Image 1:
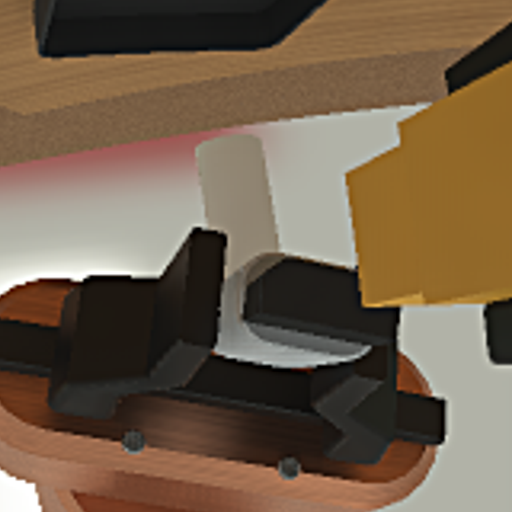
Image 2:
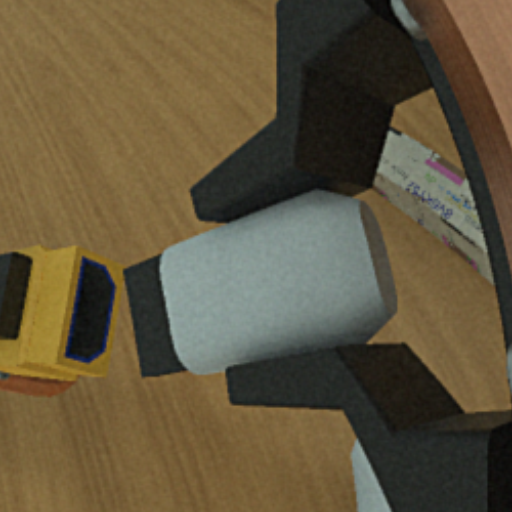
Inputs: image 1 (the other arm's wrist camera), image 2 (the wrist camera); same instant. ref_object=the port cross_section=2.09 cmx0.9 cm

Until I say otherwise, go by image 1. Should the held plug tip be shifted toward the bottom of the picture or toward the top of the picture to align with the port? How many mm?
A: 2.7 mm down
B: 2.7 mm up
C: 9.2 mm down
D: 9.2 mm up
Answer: B

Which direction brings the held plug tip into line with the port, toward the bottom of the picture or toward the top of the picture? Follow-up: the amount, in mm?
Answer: 2.7 mm up

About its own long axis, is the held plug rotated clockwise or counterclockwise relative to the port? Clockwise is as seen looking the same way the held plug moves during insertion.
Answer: counterclockwise

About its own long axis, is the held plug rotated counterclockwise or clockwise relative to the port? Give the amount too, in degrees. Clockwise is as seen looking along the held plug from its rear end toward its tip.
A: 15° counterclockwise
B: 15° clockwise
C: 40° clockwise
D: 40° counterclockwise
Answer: A

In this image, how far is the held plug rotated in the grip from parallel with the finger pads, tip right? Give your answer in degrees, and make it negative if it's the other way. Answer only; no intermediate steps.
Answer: -1

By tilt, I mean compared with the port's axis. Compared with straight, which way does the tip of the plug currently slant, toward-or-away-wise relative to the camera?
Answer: Toward the camera

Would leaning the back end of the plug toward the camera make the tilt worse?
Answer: No

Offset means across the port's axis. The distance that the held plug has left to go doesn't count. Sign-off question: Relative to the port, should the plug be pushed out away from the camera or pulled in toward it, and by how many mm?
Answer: Out away from the camera, 4.4 mm

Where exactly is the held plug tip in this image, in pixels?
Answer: (333, 297)

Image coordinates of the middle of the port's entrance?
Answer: (447, 240)

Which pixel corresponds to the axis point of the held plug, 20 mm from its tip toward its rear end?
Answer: (294, 312)

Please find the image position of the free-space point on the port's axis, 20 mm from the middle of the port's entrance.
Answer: (358, 268)

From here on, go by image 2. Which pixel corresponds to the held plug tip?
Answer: (146, 323)

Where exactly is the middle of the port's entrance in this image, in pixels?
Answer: (92, 312)

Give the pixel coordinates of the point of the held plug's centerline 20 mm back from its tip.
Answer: (232, 297)

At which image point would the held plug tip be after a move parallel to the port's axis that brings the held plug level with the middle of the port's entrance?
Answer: (77, 324)

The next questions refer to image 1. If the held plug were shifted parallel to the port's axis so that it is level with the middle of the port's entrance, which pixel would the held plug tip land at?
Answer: (427, 270)
